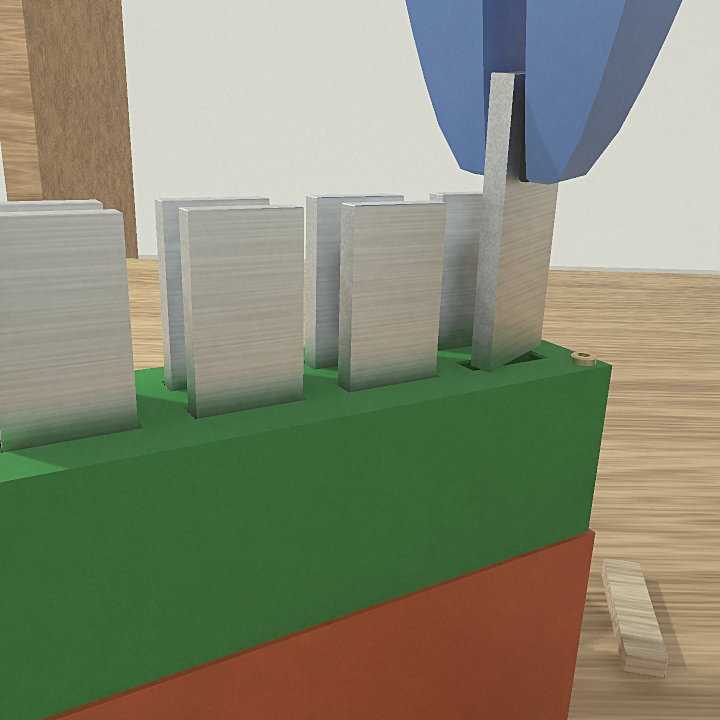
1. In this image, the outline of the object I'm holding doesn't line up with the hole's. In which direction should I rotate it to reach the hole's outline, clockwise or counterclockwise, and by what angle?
Clockwise, 17°.
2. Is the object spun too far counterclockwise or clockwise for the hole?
Counterclockwise
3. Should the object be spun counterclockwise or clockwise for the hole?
Clockwise
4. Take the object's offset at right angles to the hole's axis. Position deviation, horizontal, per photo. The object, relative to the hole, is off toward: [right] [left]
Right
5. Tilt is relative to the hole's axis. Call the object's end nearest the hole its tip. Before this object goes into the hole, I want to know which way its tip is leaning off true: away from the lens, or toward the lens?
Away from the lens
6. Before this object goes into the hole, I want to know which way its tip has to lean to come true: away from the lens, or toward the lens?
Toward the lens
